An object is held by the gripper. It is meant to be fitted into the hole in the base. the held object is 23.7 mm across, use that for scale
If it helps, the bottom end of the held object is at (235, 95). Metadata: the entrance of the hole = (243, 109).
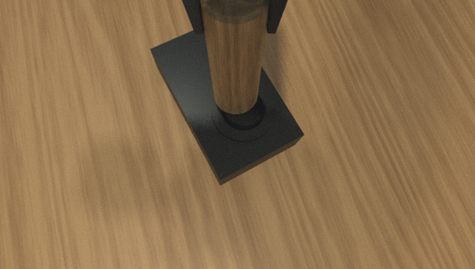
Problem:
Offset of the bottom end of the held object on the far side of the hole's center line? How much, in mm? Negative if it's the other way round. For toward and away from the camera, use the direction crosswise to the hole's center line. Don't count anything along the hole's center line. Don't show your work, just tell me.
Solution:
+6.2

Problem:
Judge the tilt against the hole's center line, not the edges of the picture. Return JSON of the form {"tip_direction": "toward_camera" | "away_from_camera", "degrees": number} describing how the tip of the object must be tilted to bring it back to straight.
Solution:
{"tip_direction": "away_from_camera", "degrees": 4.8}

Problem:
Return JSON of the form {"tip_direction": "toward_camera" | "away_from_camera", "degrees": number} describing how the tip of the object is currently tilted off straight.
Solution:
{"tip_direction": "toward_camera", "degrees": 4.8}

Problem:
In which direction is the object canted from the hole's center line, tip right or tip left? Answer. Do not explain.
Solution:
right

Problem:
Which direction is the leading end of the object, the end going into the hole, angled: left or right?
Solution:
right
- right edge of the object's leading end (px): (254, 98)
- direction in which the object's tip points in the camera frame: [0.00, 0.37, 0.93]
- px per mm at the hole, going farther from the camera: 1.7
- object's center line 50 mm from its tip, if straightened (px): (241, 45)
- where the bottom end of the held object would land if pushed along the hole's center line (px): (235, 97)
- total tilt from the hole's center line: 6.1°
